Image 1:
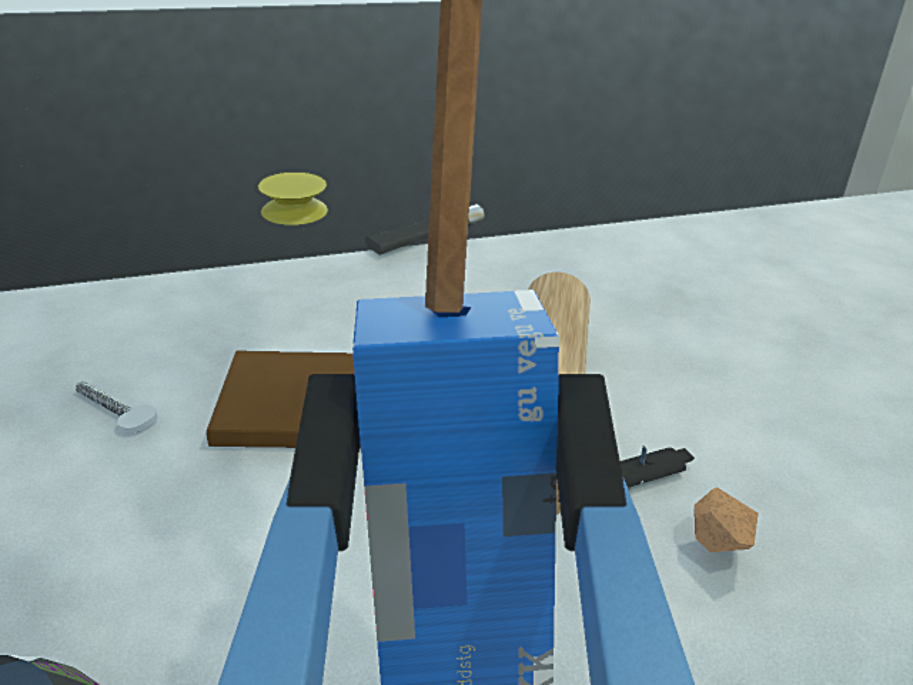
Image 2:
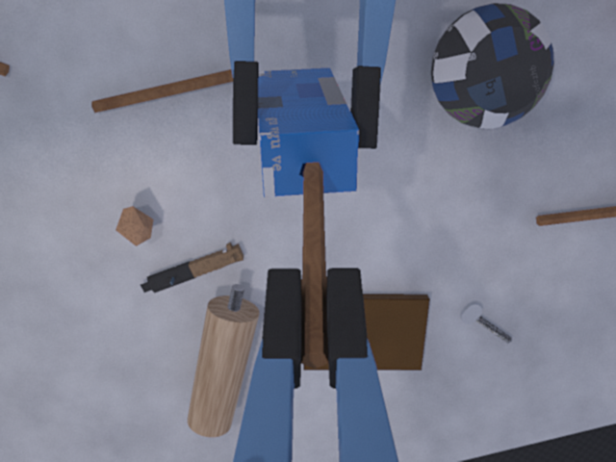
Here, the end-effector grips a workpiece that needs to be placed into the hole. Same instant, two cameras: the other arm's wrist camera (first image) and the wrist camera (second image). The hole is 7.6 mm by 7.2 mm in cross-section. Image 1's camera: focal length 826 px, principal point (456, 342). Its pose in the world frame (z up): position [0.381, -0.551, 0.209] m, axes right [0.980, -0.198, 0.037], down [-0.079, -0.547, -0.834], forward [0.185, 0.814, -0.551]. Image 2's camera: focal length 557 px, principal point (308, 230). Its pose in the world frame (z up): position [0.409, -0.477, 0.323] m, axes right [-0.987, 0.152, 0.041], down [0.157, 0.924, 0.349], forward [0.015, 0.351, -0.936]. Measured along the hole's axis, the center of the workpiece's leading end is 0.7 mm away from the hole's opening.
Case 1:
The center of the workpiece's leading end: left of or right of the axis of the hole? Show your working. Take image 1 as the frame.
Tip at (444, 309), hole at (451, 310)
Gap along the axis ≈ 0.7 mm
Pushed straight in, it lands at (444, 312)
Its miss has a component of 6.7 px left
Scale that way ≈ 5.61 px/mm
Offset = 6.7 / 5.61 = 1.2 mm
Final answer: Left
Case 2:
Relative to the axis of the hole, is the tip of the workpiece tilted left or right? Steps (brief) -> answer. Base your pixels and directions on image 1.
Tip at (444, 309)
50 mm back along its center line: (461, 9)
If it were straight, that would be at (433, 4)
The difference has a component of 29.3 px right
At about 6.28 px/mm, that's 29.3 / 6.28 = 4.7 mm
Its rear end leans asin(4.7 / 50) = 5° that way, so its tip points left
Final answer: Left
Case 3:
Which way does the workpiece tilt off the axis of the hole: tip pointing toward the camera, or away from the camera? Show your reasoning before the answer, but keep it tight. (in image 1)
If it were straight, the workpiece would be seen about 70° from end-on
It's seen about 79° from end-on
Its rear end leans 79 - 70 = 9° away from the camera, so its tip points toward the camera
Final answer: Toward
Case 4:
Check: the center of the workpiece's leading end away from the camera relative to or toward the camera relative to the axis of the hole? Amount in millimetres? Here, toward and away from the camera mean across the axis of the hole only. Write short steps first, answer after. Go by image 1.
Image 1: tip at (444, 309), hole at (451, 310)
Image 2: tip at (313, 169), hole at (309, 171)
Let g be the gap along the axis, d the offset away from image 1's camera, and s the offset to the right in image 1
s ≈ -1.2 mm
In image 1 it looks 0.3 mm out along the axis: 0.94 g + 0.34 d = 0.3
In image 2 it looks -0.3 mm out along the axis: 0.45 g + 0.87 d - 0.21 s = -0.3
Solving: g = 0.7 mm, d = -1.0 mm
Final answer: 1.0 mm toward
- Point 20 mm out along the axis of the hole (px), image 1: (447, 199)
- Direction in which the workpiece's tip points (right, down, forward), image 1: [-0.06, 0.97, 0.23]
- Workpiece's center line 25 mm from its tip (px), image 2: (313, 214)
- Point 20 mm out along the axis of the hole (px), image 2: (315, 198)
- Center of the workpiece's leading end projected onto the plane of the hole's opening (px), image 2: (312, 168)
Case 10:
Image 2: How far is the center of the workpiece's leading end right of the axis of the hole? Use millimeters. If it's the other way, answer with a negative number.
1.4
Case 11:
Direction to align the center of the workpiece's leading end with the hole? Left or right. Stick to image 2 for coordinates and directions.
Left
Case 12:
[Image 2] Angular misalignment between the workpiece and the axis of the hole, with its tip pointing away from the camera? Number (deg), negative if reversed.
-7
